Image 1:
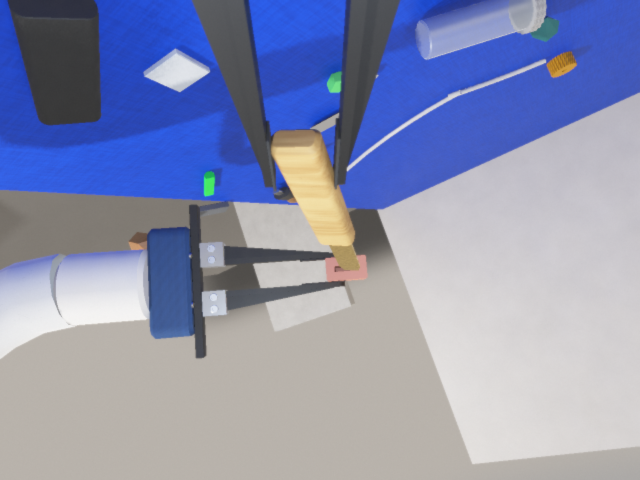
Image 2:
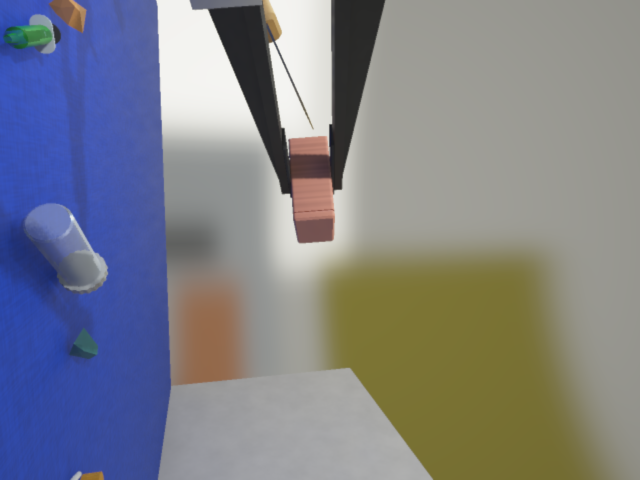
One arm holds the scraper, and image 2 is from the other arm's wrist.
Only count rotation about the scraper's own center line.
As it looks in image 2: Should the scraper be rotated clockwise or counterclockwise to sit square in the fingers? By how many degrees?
Clockwise, 11°
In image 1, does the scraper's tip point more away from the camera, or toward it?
Away
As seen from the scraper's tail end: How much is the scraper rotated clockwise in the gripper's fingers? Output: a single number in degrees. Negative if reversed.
+11
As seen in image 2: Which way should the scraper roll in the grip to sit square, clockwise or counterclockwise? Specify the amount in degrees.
Clockwise, 11°
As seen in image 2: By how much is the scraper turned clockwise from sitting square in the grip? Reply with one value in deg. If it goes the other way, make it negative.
-11
